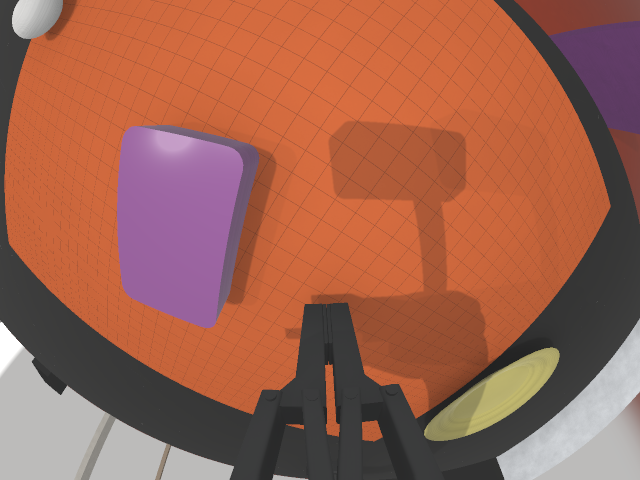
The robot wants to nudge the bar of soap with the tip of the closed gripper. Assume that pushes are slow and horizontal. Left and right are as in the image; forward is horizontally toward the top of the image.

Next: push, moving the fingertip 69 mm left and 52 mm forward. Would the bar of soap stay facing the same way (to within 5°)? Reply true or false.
true

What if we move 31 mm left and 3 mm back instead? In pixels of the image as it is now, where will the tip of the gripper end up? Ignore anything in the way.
[271, 318]
